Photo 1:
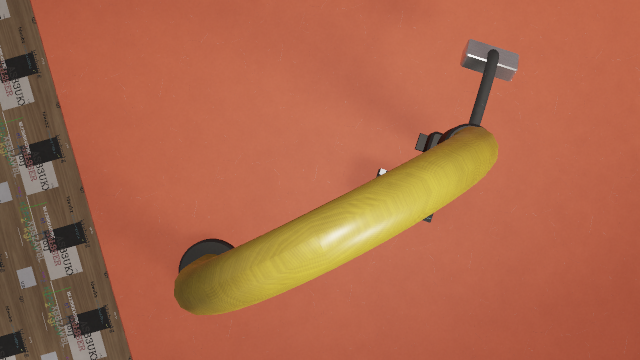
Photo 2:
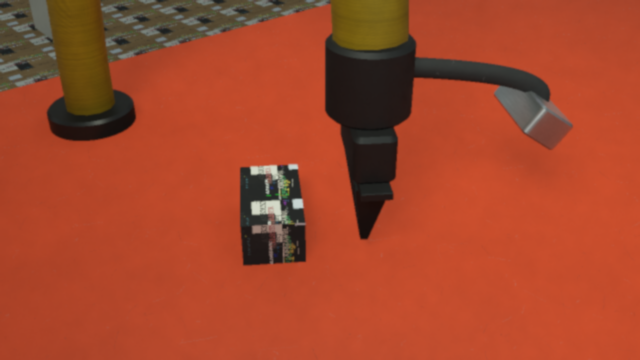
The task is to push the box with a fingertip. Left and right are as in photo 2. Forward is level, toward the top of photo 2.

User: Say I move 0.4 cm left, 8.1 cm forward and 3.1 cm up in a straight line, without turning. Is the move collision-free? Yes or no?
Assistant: Yes
